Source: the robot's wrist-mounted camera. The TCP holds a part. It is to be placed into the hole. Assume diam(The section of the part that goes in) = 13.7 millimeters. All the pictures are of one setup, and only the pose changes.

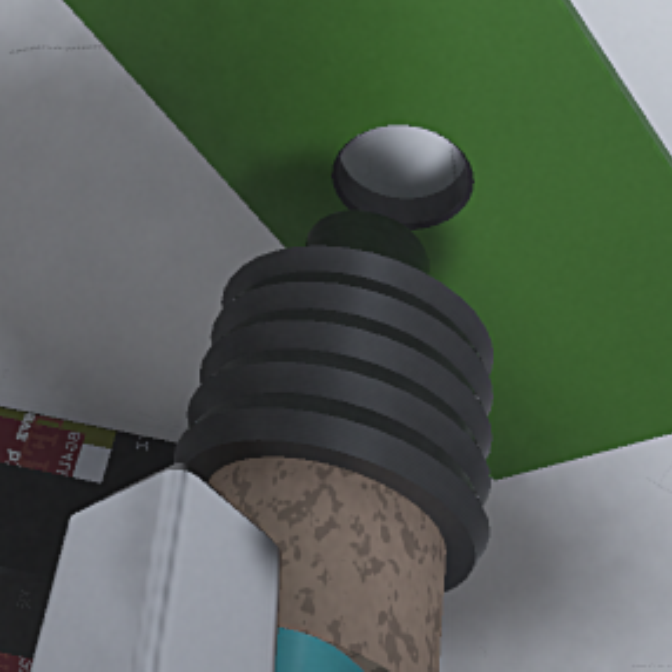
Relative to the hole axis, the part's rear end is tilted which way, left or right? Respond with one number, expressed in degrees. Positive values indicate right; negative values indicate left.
-6.0

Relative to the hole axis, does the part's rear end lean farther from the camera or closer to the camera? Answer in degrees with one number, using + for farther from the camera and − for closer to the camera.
4.2

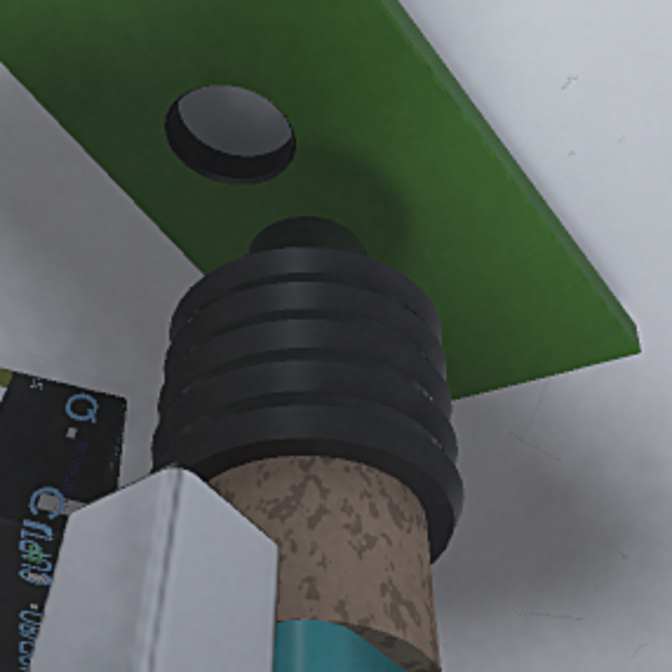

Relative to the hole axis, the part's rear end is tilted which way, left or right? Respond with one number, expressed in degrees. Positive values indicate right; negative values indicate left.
7.6

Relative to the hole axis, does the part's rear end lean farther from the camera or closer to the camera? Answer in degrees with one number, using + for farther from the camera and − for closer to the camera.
-2.0

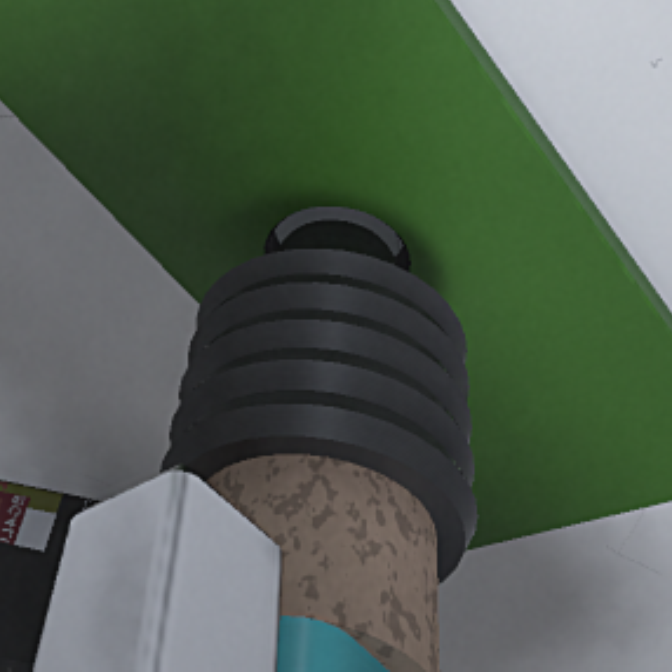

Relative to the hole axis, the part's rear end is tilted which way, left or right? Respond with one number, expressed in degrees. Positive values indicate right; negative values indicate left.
0.0

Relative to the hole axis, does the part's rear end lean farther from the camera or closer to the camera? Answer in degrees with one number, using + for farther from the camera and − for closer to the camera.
0.0

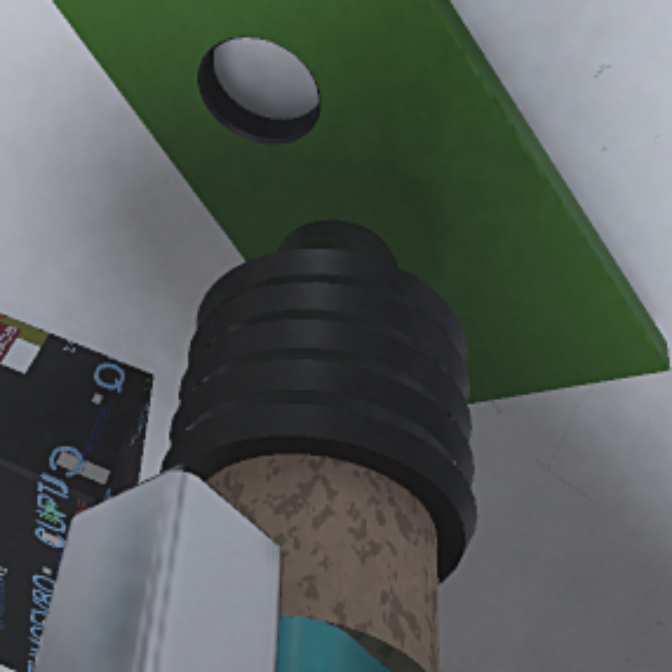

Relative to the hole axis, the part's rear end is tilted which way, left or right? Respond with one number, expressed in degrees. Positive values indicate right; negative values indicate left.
9.9

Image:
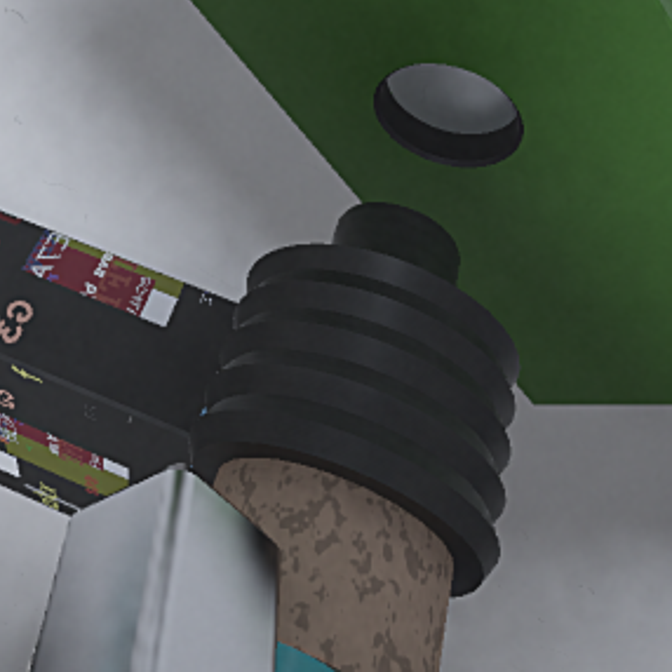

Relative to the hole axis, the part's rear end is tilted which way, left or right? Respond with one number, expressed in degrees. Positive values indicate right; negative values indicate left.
-0.2

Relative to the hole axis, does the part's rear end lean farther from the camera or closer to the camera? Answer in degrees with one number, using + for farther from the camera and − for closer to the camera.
0.8

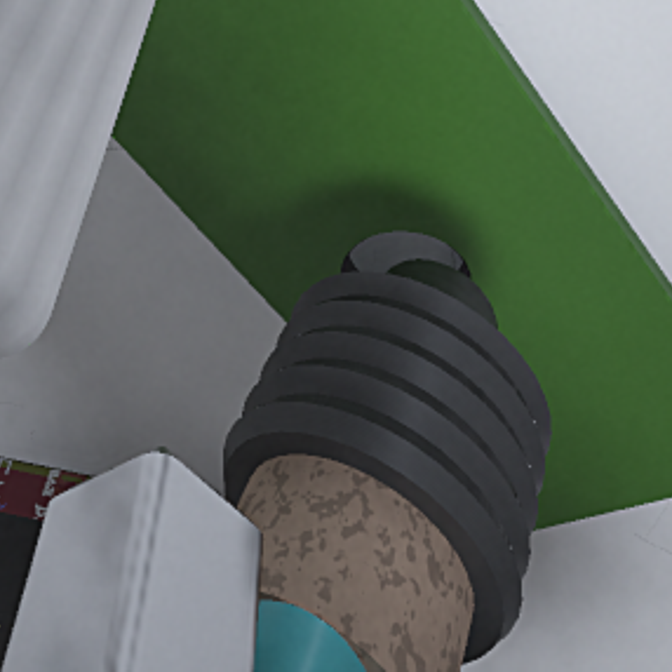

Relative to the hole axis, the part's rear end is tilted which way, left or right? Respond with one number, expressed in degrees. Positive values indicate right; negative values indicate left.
-17.7

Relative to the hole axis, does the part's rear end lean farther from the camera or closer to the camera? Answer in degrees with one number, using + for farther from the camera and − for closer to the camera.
-5.2

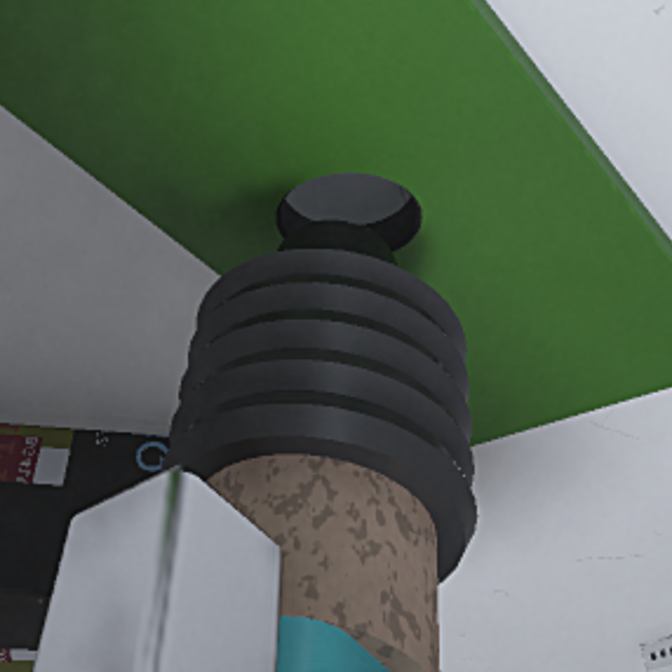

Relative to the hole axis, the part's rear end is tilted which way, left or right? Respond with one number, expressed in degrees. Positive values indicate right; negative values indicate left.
-5.3

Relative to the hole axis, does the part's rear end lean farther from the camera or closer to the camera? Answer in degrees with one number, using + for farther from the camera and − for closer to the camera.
-7.2

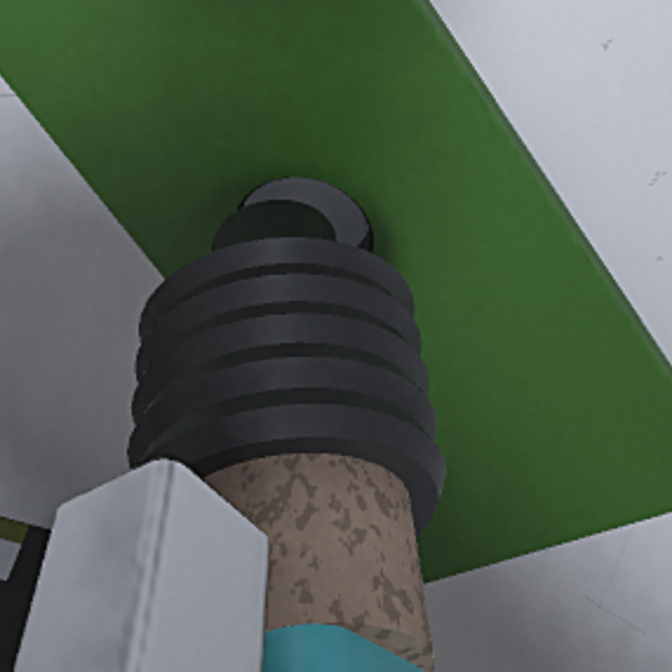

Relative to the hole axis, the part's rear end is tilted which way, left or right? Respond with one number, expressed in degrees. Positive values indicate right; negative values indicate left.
13.6

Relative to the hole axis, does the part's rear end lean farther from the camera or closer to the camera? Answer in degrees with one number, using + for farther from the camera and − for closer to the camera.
9.4
